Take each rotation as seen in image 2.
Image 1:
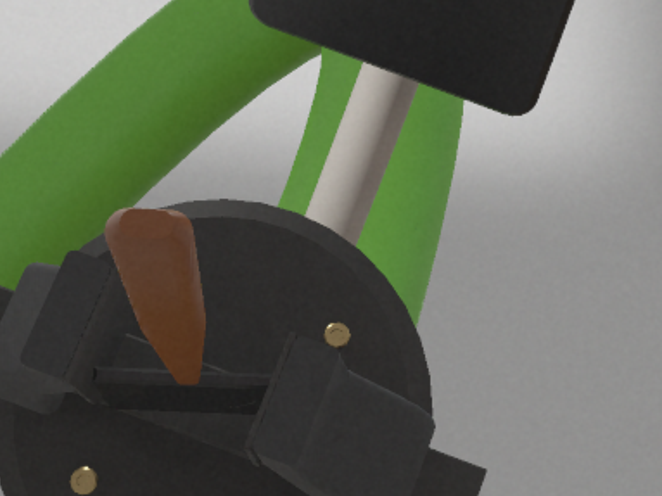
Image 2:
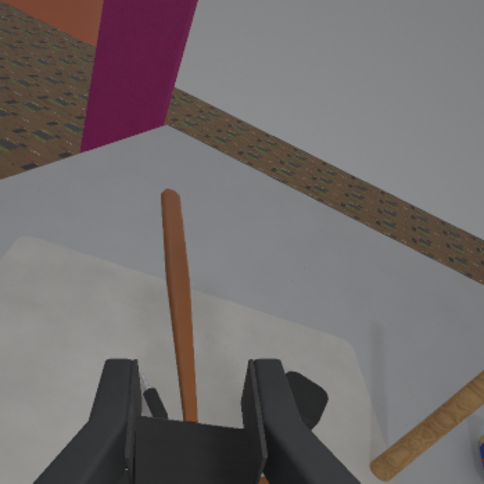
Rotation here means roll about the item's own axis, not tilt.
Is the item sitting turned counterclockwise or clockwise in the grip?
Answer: Clockwise
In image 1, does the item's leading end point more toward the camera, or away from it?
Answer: Toward
